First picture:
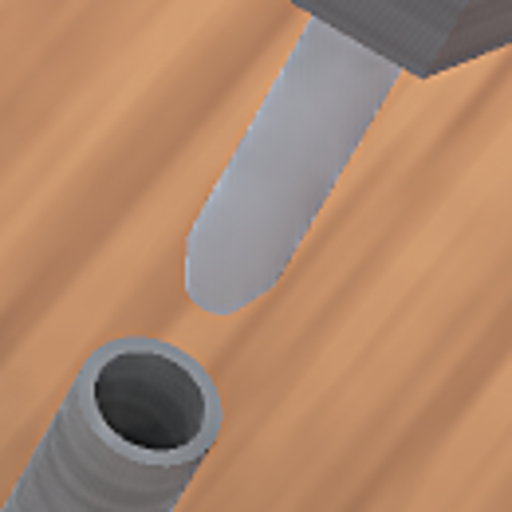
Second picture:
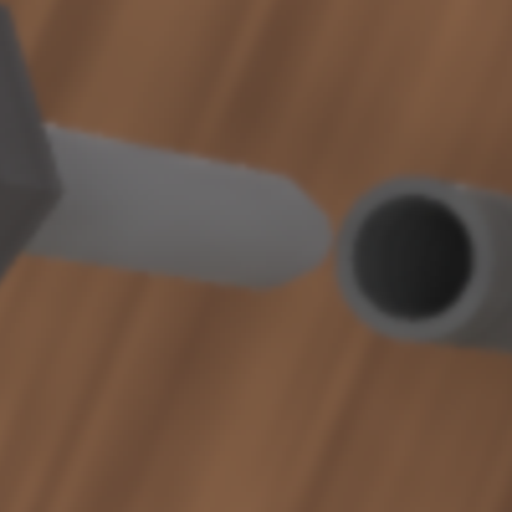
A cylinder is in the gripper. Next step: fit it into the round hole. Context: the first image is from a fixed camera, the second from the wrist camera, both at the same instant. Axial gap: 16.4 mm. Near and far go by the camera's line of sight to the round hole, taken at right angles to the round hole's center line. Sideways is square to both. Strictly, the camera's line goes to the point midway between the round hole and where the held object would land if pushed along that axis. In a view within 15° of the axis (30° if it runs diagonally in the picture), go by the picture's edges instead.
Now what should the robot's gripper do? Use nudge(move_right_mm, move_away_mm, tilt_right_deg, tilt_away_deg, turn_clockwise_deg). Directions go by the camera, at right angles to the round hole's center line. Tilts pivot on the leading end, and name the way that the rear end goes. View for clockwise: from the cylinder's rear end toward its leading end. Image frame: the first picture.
nudge(0.0, 0.0, 0, 0, 0)
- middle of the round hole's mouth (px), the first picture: (150, 400)
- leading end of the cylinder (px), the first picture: (215, 287)
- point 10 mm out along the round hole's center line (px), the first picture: (189, 332)
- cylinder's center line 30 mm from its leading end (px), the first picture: (344, 64)
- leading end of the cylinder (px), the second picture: (297, 237)
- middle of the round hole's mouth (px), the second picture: (411, 257)
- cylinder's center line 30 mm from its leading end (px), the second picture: (41, 190)
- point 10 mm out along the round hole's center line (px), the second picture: (343, 245)
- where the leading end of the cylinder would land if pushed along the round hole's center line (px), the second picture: (412, 257)
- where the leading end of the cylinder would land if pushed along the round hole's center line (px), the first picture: (149, 401)
